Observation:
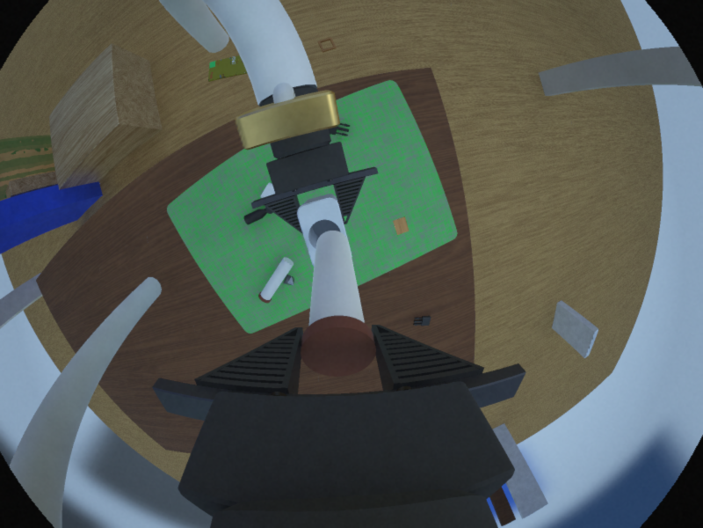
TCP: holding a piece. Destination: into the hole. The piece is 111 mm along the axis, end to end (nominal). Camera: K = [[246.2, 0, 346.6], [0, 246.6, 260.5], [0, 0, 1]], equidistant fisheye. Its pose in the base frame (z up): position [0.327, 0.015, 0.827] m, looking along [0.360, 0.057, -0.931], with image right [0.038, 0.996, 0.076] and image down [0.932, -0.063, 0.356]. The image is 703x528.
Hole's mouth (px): [324, 235]
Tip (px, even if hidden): [332, 245]
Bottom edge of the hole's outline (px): [325, 251]
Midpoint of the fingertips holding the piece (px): [337, 331]
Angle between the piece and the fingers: 10 degrees
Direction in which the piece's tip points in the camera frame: [-0.07, -0.46, 0.89]
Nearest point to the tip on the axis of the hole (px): [323, 244]
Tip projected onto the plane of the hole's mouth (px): [332, 236]
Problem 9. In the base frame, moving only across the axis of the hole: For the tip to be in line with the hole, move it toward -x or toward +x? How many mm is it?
-x, 1.2 mm
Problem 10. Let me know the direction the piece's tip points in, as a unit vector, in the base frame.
[-0.11, 0.01, -0.99]
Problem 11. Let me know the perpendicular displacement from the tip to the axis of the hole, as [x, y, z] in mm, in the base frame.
[-1.2, -6.8, -0.1]
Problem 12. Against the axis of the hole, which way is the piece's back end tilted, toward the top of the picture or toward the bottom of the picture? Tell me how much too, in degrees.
Down, 8 degrees
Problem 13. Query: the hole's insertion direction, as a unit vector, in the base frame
[0.03, 0.01, -1.00]
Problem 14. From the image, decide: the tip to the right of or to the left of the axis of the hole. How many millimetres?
Right, 6.8 mm
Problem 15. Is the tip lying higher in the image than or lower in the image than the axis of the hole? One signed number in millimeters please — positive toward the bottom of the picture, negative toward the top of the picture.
0.9
